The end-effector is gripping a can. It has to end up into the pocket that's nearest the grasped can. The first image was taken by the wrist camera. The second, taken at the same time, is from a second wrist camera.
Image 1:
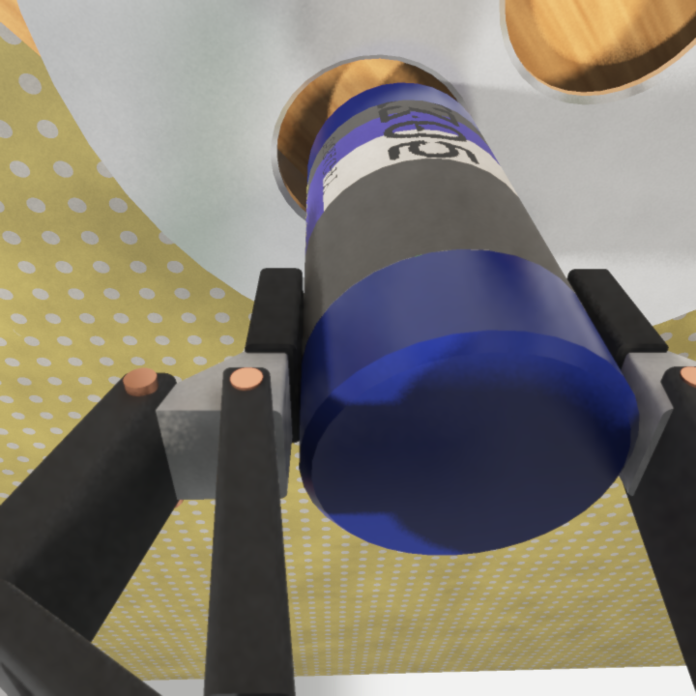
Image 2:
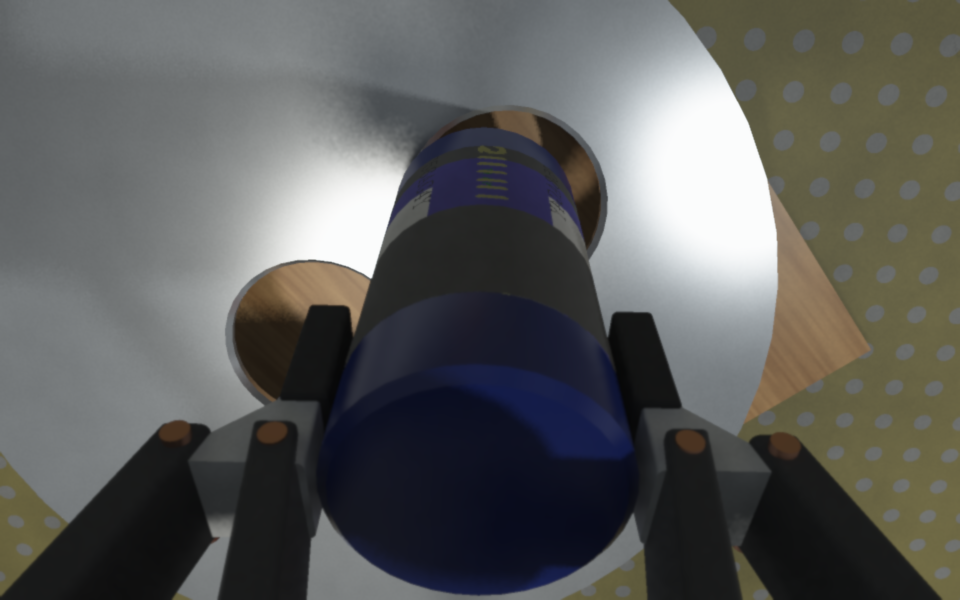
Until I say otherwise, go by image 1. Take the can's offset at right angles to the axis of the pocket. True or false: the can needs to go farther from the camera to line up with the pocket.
False
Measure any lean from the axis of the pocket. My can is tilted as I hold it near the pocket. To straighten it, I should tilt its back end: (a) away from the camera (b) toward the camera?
a
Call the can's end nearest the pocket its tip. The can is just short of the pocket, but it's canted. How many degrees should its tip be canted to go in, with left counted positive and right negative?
-2°
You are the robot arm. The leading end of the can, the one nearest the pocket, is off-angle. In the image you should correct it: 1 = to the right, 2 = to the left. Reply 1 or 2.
1
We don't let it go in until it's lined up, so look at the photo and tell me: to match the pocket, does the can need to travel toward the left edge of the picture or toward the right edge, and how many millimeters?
Toward the left edge, 6.2 mm
